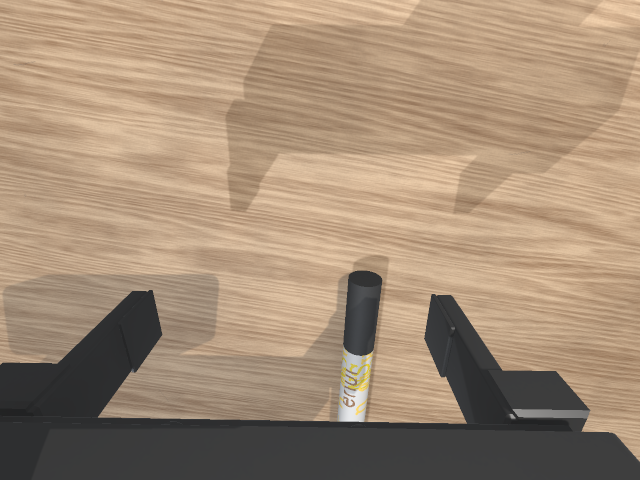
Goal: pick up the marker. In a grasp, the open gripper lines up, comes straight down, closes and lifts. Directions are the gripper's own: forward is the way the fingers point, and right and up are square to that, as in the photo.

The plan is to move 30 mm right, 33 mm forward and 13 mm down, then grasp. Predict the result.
The fingers miss it, and close on air.

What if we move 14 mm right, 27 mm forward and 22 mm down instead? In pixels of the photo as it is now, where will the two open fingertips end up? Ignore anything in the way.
(227, 318) and (434, 321)

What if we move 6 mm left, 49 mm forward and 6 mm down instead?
(196, 262) and (384, 265)

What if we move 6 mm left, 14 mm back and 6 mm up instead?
(110, 323) and (422, 328)

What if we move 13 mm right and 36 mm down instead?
(207, 390) and (447, 394)

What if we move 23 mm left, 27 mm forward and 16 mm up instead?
(126, 238) and (355, 241)

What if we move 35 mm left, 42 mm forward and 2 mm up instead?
(124, 254) and (324, 256)

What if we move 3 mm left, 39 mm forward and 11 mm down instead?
(195, 282) and (393, 285)
